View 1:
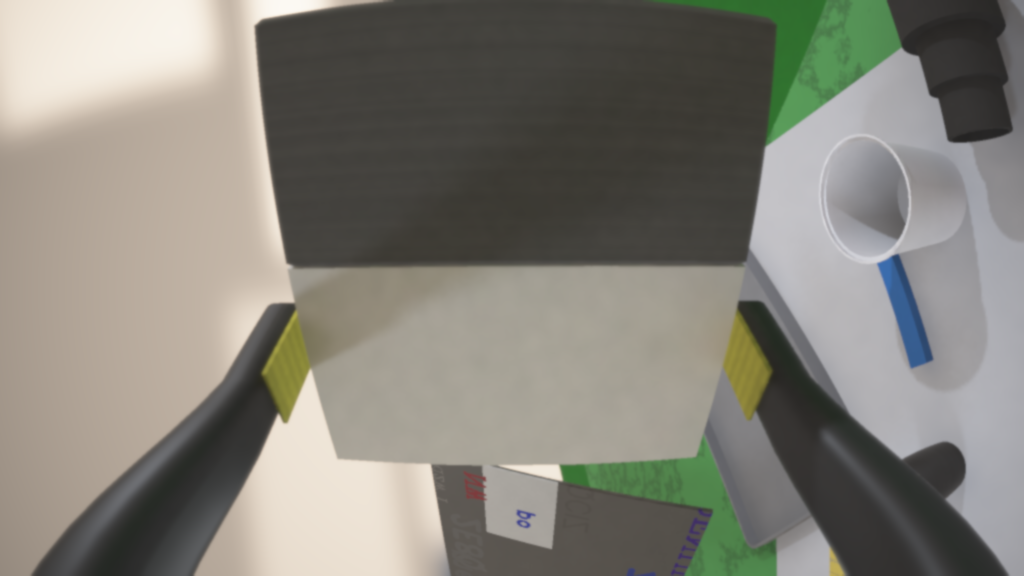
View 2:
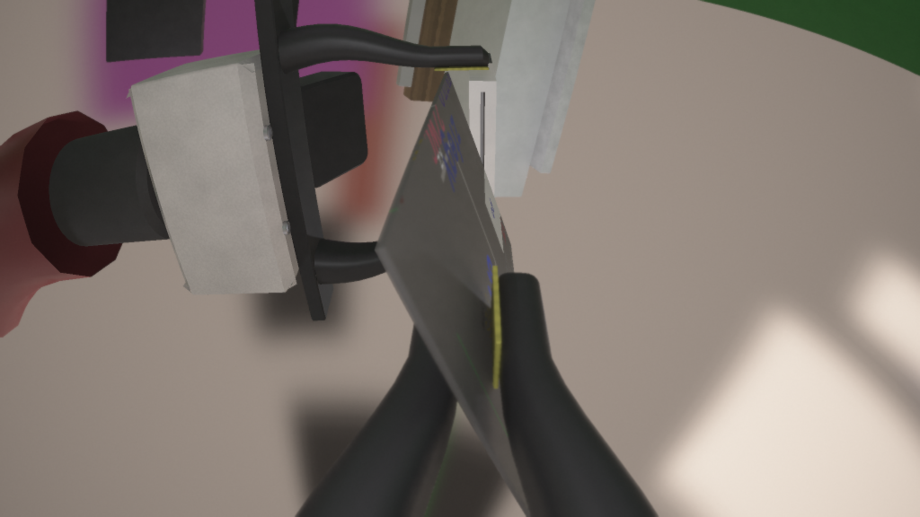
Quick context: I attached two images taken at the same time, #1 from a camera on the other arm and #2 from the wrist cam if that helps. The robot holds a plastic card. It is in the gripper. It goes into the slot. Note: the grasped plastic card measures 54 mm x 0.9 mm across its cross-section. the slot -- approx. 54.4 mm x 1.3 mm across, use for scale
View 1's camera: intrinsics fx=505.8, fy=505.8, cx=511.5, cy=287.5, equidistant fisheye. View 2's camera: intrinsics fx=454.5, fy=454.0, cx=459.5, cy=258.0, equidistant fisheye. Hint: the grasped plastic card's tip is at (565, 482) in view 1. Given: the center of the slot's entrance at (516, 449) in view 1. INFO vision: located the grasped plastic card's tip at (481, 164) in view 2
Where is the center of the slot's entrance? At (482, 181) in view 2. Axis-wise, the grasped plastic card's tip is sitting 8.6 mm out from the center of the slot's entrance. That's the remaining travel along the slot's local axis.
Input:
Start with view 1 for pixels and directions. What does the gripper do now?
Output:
Twist the plastic card 19° clockwise, as seen from its back end. Shift the plastic card 9 mm to the left. Then slide it straight in.
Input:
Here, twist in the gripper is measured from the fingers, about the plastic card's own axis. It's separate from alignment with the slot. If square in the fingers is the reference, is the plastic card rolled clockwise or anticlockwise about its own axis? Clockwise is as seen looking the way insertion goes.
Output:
anticlockwise
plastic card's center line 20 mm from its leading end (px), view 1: (559, 543)
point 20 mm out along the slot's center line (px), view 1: (516, 518)
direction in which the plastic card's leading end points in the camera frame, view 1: [0.00, -0.89, -0.46]
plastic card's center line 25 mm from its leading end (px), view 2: (481, 204)
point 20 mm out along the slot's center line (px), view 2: (482, 211)
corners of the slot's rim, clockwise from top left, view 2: (480, 95), (485, 95), (483, 255), (479, 255)
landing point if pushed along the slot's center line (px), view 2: (480, 153)
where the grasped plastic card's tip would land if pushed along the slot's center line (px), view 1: (569, 450)
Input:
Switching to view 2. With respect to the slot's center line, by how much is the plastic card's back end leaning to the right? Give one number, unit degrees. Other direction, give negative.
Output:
0
